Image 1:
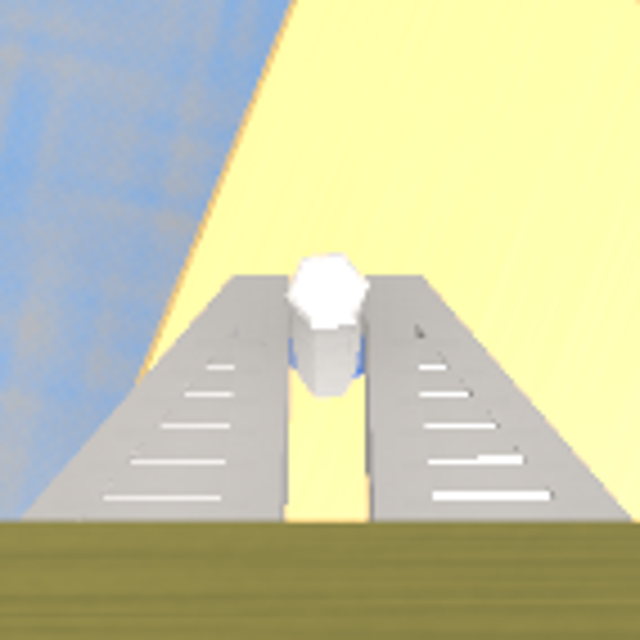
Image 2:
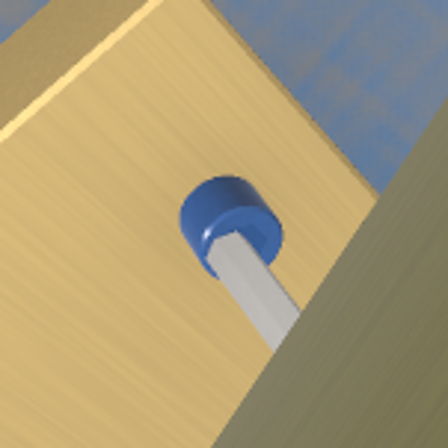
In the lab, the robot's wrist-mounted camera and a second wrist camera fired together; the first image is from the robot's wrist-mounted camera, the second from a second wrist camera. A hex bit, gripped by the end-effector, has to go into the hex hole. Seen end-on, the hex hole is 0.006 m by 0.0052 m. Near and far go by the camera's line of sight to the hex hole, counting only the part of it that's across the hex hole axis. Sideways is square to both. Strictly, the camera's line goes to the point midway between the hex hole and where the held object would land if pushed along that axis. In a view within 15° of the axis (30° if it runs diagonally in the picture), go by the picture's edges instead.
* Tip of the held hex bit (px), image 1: x=327, y=371
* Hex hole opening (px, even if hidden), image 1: x=331, y=328
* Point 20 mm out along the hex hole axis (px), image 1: x=320, y=334
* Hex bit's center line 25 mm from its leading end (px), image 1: x=327, y=339
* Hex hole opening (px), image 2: x=242, y=245
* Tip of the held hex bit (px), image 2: x=226, y=249
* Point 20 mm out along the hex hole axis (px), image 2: x=310, y=342
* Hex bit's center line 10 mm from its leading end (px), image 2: x=266, y=303
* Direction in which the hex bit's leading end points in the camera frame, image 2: [-0.52, -0.63, 0.58]
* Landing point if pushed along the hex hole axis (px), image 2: x=217, y=235
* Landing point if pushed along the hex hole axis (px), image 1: x=328, y=370
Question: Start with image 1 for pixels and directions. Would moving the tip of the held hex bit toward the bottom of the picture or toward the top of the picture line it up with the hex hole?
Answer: Up
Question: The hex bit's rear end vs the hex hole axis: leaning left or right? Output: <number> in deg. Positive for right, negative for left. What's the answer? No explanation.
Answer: 3
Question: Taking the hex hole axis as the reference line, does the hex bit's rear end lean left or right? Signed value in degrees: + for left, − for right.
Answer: -3
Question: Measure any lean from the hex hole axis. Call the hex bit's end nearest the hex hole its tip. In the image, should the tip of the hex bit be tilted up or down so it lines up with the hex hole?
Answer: up
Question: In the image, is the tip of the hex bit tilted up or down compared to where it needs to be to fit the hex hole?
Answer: down
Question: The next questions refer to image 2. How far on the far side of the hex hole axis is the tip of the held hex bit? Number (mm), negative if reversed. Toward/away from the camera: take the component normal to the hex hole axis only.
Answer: -3
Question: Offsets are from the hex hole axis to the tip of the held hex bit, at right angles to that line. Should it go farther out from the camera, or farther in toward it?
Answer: Farther out from the camera, 3 mm.
